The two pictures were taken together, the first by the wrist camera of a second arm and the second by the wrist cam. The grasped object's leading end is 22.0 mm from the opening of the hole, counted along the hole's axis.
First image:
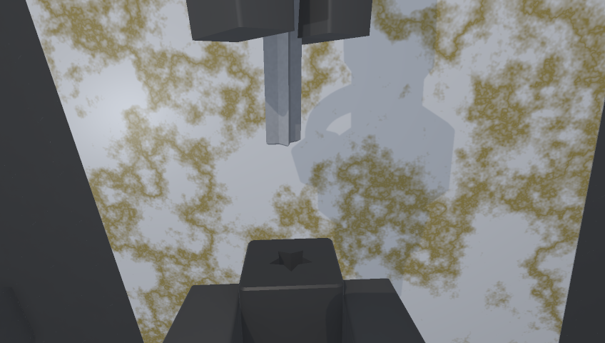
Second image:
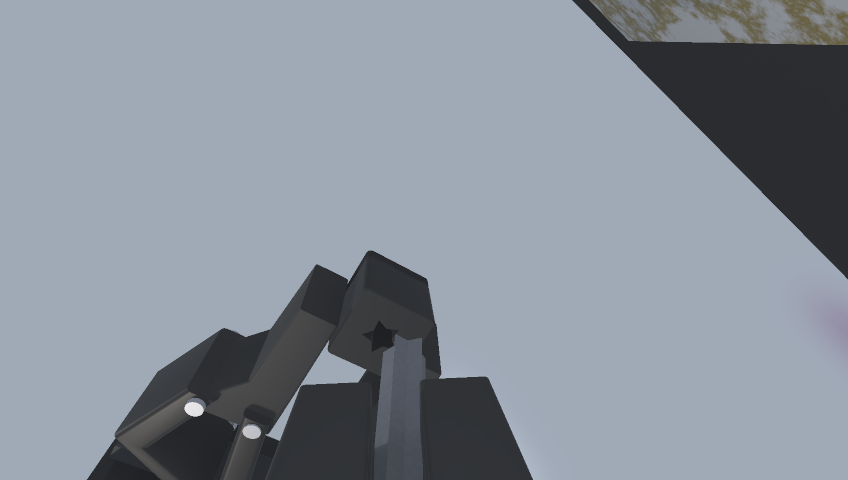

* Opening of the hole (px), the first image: (290, 259)
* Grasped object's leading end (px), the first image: (281, 141)
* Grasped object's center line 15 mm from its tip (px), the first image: (280, 70)
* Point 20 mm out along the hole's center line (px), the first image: (288, 163)
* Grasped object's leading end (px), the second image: (405, 348)
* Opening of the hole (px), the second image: (381, 337)
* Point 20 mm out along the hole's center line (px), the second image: (380, 391)
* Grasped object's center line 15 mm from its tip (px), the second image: (403, 411)
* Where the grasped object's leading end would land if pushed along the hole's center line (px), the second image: (402, 294)
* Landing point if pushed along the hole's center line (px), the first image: (284, 234)

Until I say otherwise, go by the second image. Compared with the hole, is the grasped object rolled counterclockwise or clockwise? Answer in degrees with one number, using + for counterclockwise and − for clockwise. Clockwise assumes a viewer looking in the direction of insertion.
20.6

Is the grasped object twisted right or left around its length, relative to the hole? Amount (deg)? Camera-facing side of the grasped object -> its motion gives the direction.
20.6 deg left

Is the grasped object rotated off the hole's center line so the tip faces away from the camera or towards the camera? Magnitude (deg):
7.8 deg towards

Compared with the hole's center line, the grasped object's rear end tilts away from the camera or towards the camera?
Away

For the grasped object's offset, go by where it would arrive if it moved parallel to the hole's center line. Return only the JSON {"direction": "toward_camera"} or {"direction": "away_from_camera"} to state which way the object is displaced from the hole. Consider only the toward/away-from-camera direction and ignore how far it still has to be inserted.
{"direction": "toward_camera"}

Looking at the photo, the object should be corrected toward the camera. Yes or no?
No

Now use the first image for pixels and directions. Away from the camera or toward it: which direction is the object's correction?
Toward the camera.
